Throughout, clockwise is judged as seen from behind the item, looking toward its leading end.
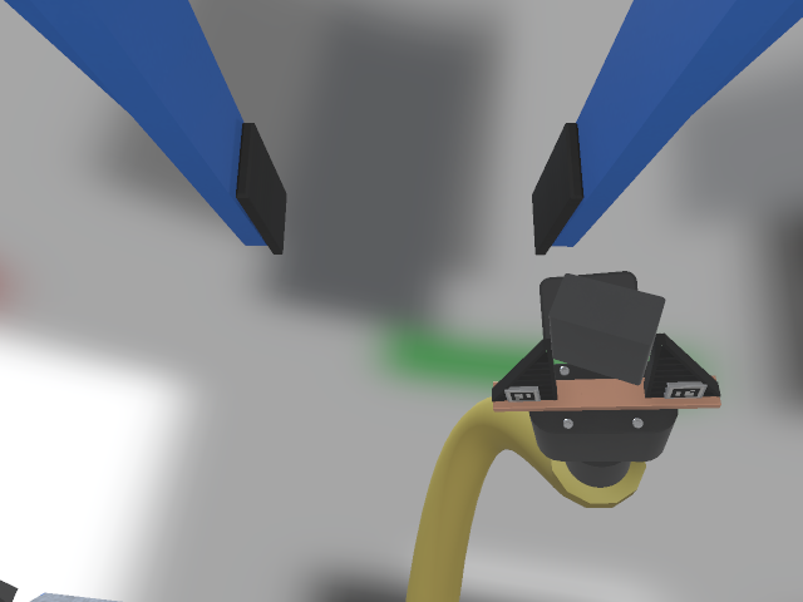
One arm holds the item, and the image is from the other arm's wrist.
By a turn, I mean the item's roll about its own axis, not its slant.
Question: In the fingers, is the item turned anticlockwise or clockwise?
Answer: anticlockwise
